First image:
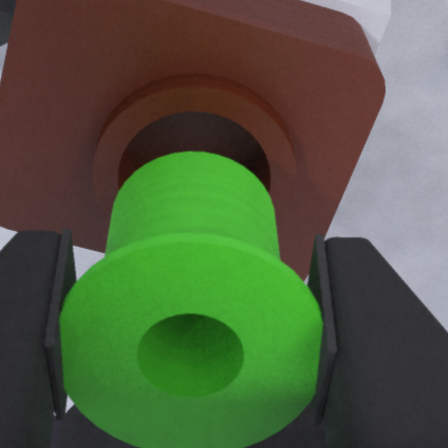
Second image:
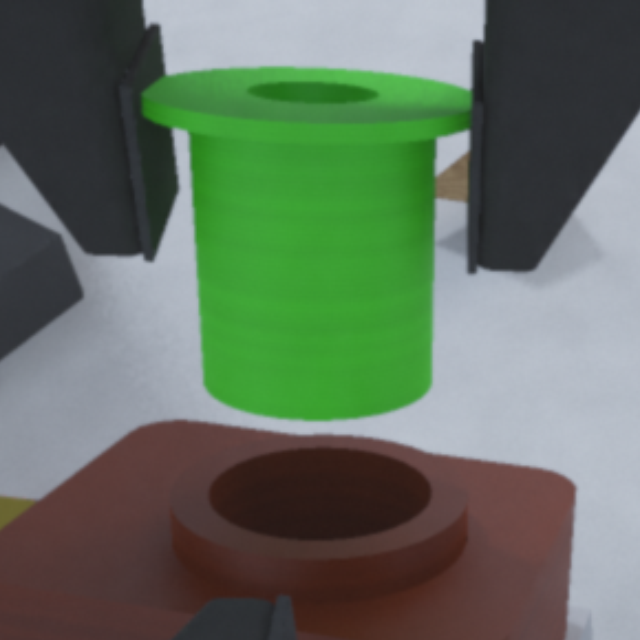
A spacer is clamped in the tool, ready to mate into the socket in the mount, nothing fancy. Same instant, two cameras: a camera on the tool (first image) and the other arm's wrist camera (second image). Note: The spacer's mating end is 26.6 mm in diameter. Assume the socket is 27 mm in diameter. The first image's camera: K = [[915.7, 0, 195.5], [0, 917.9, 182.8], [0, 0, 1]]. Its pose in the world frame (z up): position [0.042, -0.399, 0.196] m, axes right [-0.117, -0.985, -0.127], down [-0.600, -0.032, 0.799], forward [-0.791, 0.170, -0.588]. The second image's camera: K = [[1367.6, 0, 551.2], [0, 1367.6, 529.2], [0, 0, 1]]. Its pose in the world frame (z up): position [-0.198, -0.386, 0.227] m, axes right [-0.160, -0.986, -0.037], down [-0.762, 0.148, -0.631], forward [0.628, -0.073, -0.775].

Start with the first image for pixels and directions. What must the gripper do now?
It's lined up and straight, so guide it straight in.
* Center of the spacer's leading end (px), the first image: [193, 224]
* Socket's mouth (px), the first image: [194, 181]
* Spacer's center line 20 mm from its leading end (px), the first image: [191, 298]
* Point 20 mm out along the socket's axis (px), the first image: [192, 243]
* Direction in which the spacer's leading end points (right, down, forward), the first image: [0.01, -0.49, 0.87]
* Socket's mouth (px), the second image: [321, 490]
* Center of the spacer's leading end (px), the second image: [319, 378]
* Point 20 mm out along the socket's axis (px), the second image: [318, 334]
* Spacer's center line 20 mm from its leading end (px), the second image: [315, 209]
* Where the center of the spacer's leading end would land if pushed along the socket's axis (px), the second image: [321, 490]
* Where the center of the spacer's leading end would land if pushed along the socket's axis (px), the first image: [194, 180]
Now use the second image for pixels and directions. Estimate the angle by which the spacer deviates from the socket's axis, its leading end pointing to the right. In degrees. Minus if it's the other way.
0.0
